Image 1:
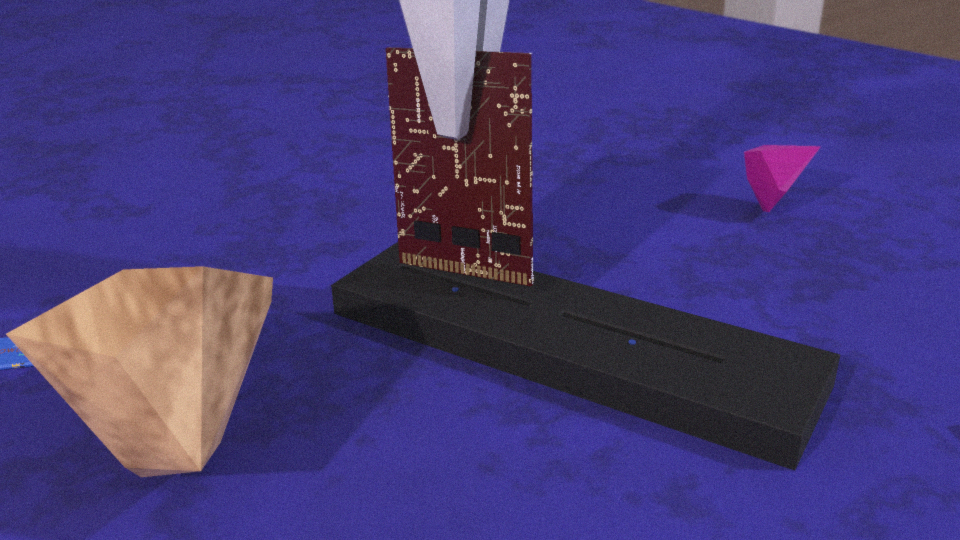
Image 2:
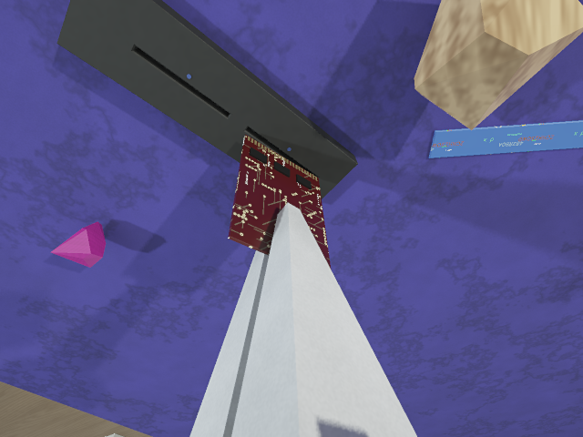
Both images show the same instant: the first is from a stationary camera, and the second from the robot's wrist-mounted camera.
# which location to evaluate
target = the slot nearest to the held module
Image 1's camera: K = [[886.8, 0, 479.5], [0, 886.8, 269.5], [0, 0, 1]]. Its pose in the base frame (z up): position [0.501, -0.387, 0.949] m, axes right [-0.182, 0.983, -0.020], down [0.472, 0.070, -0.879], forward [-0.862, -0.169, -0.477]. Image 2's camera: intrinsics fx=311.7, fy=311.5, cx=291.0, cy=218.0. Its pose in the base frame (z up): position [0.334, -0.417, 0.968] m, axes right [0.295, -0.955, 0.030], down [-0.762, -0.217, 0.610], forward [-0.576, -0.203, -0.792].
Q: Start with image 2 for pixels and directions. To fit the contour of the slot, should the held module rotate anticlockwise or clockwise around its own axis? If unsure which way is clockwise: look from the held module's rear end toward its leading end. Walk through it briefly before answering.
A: Across its leading end, its midline runs from [245, 135] to [317, 178]
Matched to the slot, that would run from [246, 134] to [315, 179]
So it's rolled about 3° anticlockwise
Answer: Clockwise

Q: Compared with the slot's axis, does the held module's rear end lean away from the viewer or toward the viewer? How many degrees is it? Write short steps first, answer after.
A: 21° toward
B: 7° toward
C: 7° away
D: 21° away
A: If it were straight, the held module would be seen about 27° from end-on
It's seen about 34° from end-on
Its rear end leans 34 - 27 = 7° away from the viewer, so its leading end points toward the viewer
Answer: C

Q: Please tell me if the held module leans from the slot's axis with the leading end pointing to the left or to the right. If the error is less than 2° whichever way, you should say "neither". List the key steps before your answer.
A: Leading end at [283, 158]
30 mm back along its center line: [283, 194]
If it were straight, that would be at [284, 187]
The difference has a component of 0.4 px to the left
At about 2.13 px/mm, that's 0.4 / 2.13 = 0.2 mm
Its rear end leans asin(0.2 / 30) = 0° that way
Answer: neither
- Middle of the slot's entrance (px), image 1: [463, 283]
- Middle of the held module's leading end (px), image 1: [463, 273]
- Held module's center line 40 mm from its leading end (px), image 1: [459, 149]
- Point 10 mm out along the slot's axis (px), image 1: [462, 255]
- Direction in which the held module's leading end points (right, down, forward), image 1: [0.03, 0.93, 0.36]
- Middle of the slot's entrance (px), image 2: [283, 155]
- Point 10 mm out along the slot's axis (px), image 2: [284, 164]
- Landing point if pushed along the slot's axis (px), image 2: [283, 155]
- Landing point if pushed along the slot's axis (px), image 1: [464, 283]
